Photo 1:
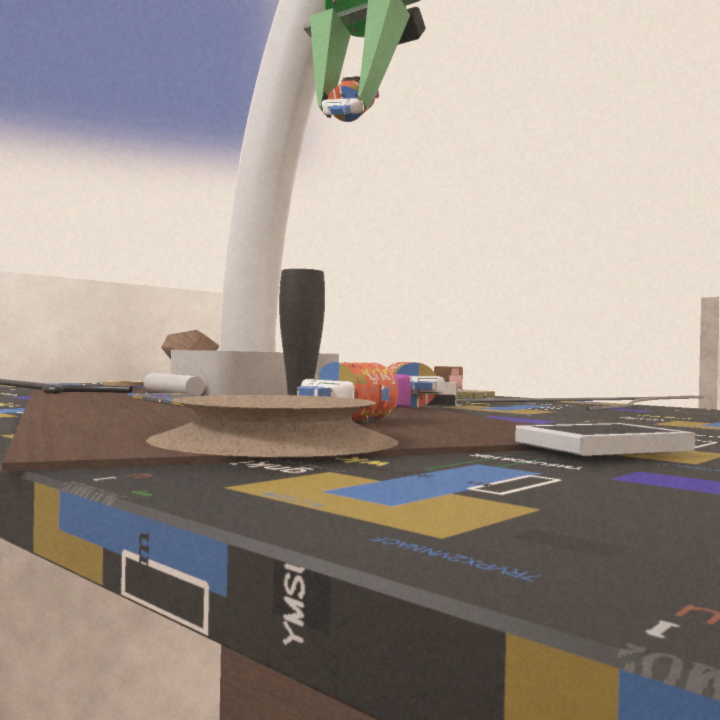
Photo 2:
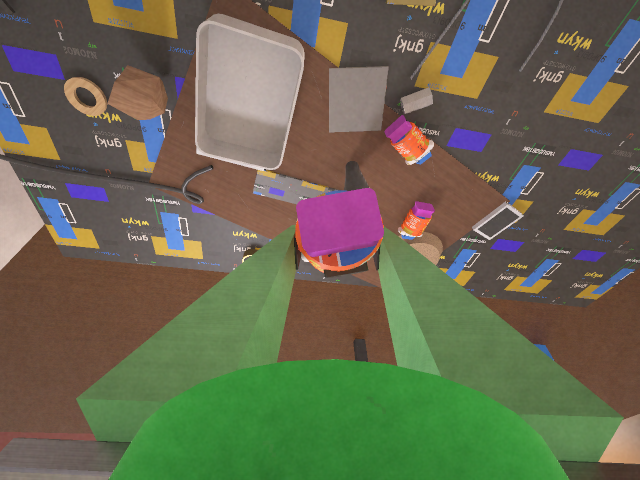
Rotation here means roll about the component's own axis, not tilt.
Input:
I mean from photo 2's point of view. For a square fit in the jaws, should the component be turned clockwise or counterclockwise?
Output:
Clockwise
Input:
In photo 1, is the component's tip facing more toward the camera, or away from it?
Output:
Toward
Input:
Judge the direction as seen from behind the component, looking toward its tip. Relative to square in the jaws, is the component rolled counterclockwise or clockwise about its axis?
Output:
Counterclockwise
